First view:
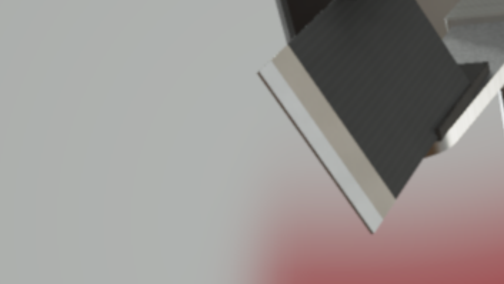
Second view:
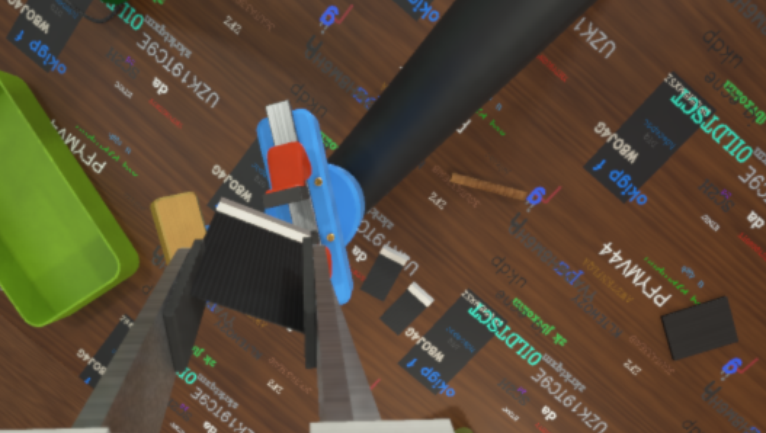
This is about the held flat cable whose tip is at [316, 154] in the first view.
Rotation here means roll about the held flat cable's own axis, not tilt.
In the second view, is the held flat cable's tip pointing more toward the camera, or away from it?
away

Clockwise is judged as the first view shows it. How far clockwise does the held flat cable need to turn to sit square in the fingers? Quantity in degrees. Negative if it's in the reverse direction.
23

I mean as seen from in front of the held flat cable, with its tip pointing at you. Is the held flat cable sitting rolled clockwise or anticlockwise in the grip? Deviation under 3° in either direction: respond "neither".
anticlockwise

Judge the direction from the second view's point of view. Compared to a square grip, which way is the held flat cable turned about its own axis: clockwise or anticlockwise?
clockwise
